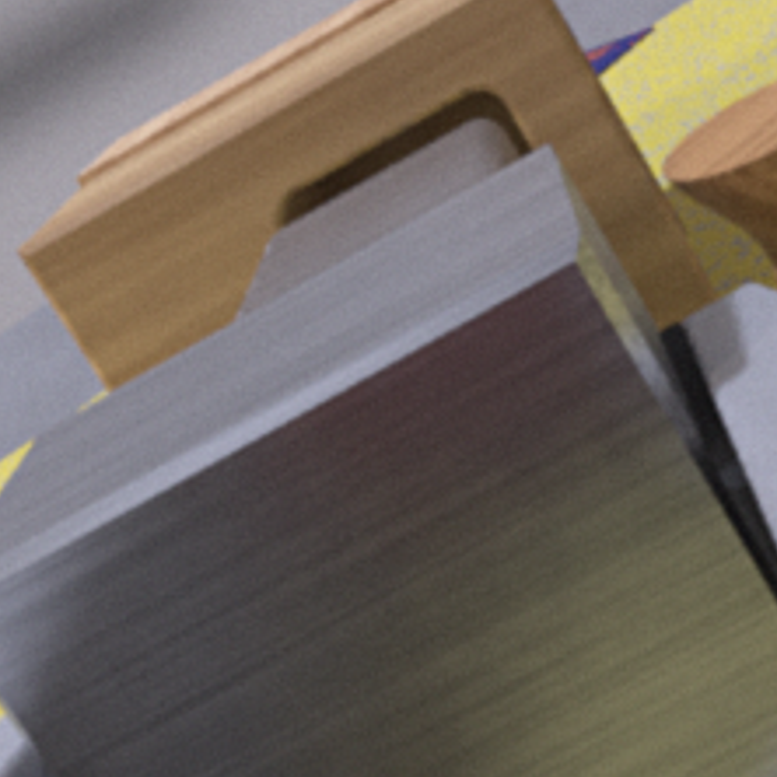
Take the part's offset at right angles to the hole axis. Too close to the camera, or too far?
Too close.
